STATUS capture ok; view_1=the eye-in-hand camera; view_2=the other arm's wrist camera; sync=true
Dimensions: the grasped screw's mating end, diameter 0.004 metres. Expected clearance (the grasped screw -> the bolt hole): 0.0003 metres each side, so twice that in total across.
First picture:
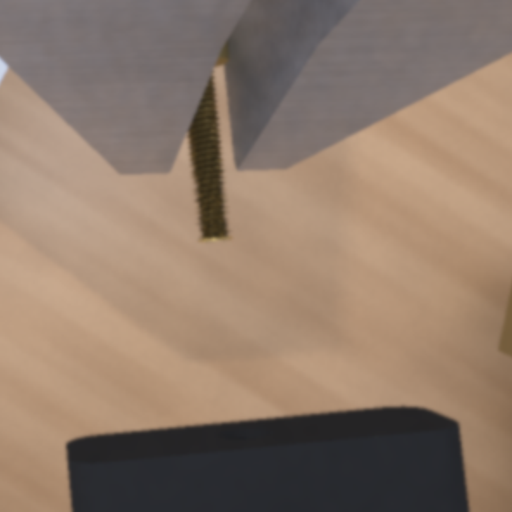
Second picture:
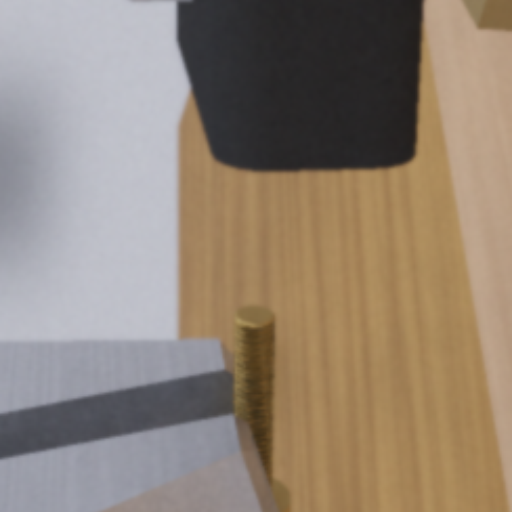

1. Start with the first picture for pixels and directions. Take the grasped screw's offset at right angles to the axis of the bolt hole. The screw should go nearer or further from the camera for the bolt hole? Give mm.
Further, 2.5 mm.
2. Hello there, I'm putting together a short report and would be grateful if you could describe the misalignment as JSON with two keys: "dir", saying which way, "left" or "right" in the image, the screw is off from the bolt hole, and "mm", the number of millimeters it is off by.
{"dir": "left", "mm": 1.1}
